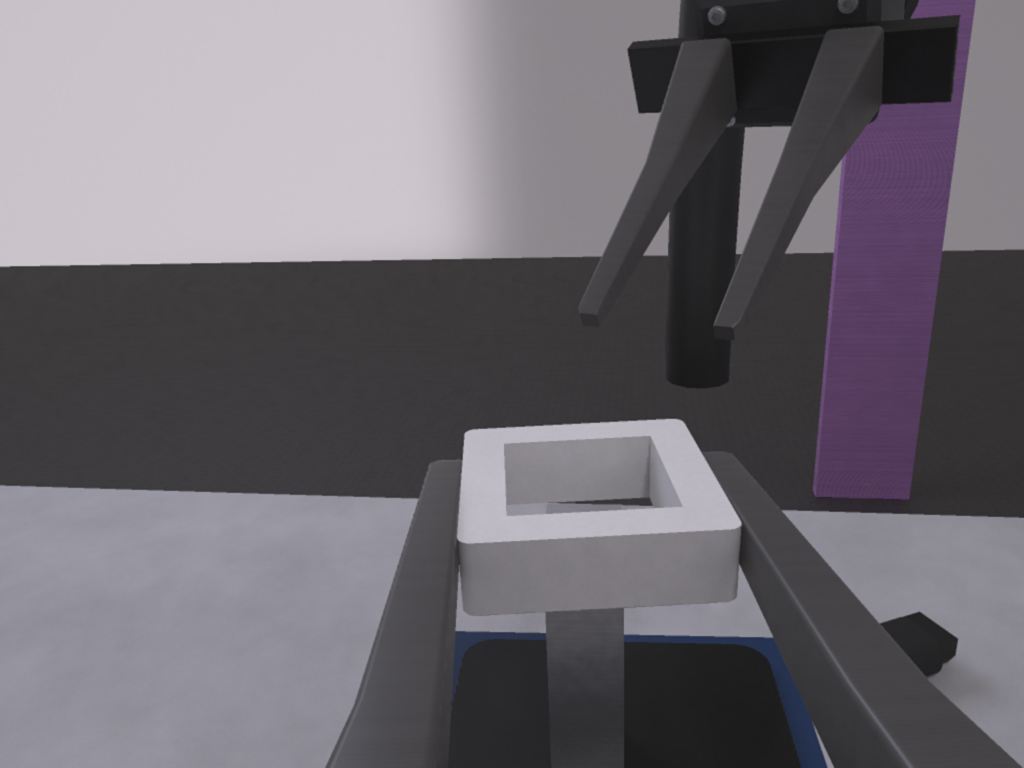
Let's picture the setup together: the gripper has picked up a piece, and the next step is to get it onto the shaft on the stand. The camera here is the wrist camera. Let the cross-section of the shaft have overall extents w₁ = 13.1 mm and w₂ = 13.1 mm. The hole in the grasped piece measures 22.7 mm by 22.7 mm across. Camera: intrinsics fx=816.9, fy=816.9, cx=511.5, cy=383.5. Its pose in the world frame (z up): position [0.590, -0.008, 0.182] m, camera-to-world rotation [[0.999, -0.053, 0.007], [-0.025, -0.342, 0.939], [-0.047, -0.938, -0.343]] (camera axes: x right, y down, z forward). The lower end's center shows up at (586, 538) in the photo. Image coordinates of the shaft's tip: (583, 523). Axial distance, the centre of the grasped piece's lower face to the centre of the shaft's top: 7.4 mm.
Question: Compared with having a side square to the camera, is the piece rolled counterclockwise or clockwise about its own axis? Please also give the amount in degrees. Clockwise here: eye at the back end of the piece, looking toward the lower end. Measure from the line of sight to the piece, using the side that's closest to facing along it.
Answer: Counterclockwise, 6 deg
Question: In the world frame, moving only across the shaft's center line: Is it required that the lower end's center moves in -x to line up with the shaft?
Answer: No
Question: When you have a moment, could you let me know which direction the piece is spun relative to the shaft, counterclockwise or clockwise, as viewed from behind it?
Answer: Counterclockwise
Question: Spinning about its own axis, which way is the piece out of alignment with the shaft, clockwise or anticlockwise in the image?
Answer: It's out anticlockwise.
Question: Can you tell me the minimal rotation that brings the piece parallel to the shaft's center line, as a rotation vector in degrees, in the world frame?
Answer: [0, 0, 0]
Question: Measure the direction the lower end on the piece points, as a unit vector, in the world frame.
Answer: [0.00, 0.00, -1.00]
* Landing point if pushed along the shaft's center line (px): (587, 581)
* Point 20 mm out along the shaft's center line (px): (581, 413)
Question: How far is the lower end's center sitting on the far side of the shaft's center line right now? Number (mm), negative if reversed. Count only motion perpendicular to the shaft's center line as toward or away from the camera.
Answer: -17
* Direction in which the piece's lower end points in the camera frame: [0.05, 0.94, 0.34]
